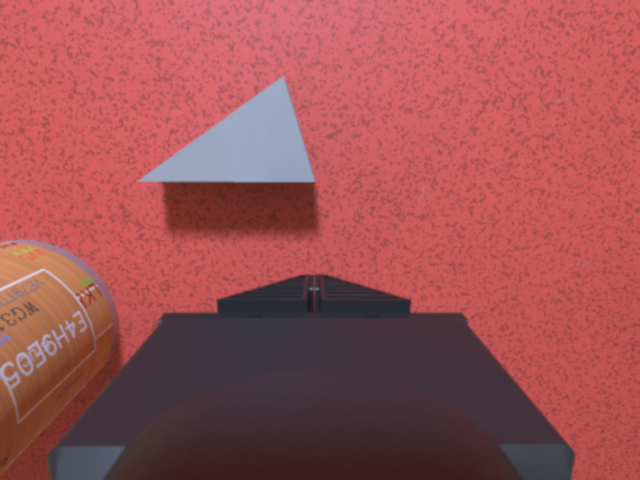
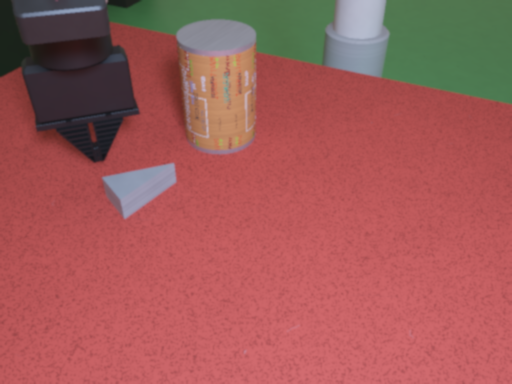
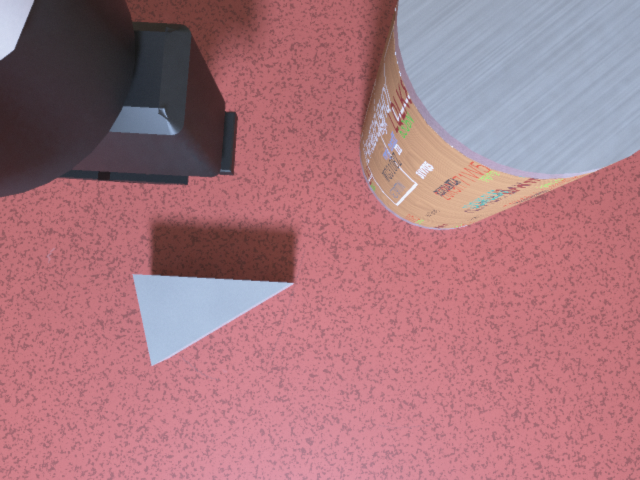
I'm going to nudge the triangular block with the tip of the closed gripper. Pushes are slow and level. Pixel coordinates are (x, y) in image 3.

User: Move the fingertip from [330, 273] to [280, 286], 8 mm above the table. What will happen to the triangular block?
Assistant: It slides along with almost no turn.
